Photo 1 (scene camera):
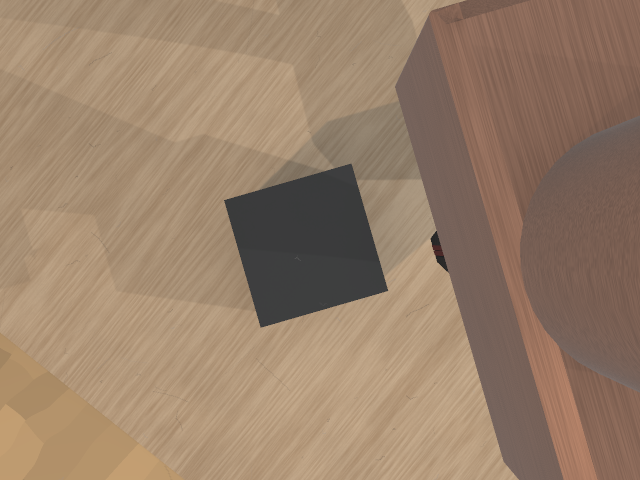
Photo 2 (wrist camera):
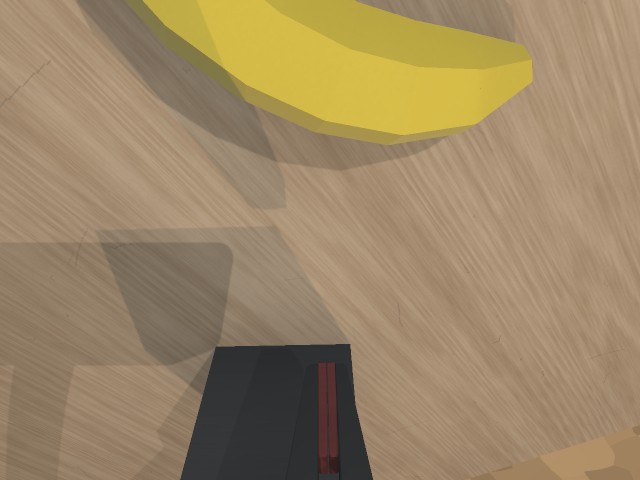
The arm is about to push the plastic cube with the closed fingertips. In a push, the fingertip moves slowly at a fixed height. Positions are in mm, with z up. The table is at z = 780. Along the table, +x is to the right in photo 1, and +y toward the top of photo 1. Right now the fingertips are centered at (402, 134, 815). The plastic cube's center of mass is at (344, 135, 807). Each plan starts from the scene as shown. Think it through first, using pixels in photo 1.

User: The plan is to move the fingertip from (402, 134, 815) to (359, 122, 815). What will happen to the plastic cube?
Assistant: Center of mass: (307, 245)
Path: (442, 247) to (343, 276)
Looking along the push, its line passes 17 mm left of the center of mass.
Pushing on the left turns it clockwise.
Answer: It slides, and turns clockwise by about 15° (seen from above).

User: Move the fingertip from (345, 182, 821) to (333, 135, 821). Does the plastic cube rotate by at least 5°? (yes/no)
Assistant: Center of mass: (307, 245)
Path: (310, 134) to (280, 246)
Looking along the push, its line passes 11 mm right of the center of mass.
Pushing on the right turns it counterclockwise.
Answer: yes

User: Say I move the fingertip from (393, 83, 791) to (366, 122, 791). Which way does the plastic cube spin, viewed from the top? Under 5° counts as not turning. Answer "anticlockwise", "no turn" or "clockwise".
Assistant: Center of mass: (307, 245)
Path: (413, 357) to (356, 272)
Looking along the push, its line passes 12 mm right of the center of mass.
Pushing on the right turns it counterclockwise.
Answer: anticlockwise

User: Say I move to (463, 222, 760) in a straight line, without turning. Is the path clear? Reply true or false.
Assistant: Path of the gripper's tip: (442, 247) to (539, 77)
Height above the table: 35 mm to -20 mm
After 77 mm, a finger hits the table at (501, 134).
Answer: false

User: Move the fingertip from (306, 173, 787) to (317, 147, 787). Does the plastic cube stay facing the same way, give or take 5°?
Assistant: Center of mass: (307, 245)
Path: (229, 165) to (251, 220)
Looking along the push, its line passes 20 mm right of the center of mass.
Pushing on the right turns it counterclockwise.
Answer: No.

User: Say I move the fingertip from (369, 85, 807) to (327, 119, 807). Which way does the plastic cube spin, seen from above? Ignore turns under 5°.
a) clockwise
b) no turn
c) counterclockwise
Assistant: Center of mass: (307, 245)
Path: (364, 357) to (270, 282)
Looking along the push, its line passes 23 mm left of the center of mass.
Pushing on the left turns it clockwise.
Answer: a
